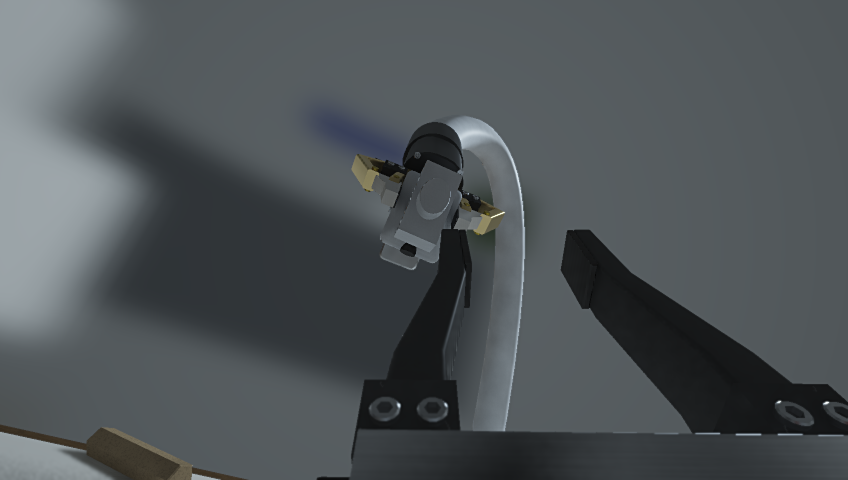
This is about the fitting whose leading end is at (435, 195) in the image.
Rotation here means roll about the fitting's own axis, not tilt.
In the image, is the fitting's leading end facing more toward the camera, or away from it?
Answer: Toward
